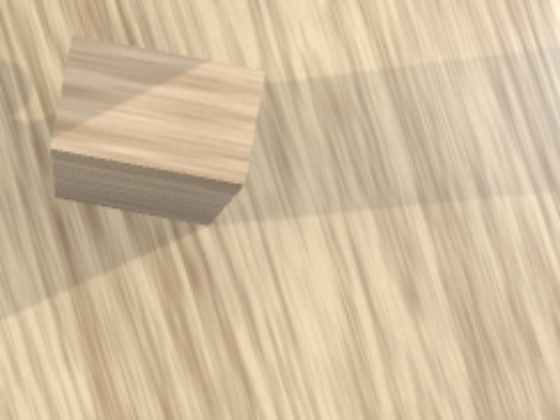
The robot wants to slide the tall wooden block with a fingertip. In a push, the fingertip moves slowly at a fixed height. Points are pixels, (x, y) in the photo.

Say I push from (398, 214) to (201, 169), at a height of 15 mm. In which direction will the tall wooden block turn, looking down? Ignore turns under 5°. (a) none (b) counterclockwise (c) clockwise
a
